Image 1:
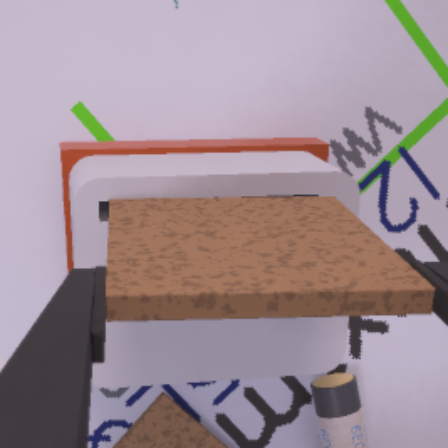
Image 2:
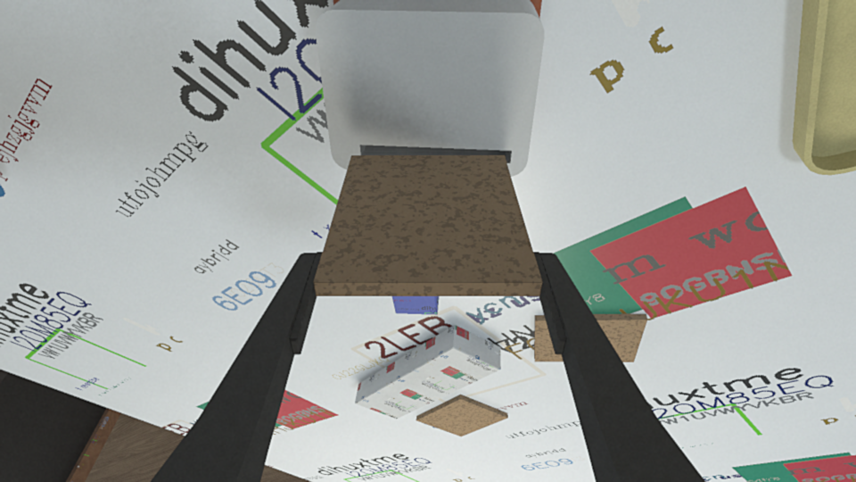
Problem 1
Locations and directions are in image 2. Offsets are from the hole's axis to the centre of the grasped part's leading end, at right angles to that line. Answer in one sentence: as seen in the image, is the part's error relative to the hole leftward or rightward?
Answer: Its error is leftward.
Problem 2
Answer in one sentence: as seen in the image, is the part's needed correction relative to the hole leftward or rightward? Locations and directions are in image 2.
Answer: Its needed correction is rightward.
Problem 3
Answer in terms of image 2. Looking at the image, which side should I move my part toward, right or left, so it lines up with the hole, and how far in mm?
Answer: Right, 2 mm
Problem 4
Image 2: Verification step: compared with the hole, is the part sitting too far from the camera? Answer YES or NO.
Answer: YES
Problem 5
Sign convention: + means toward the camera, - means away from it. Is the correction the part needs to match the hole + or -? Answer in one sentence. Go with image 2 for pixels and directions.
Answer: The correction is +.
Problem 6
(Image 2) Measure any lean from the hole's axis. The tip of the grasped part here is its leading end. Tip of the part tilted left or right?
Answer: Left
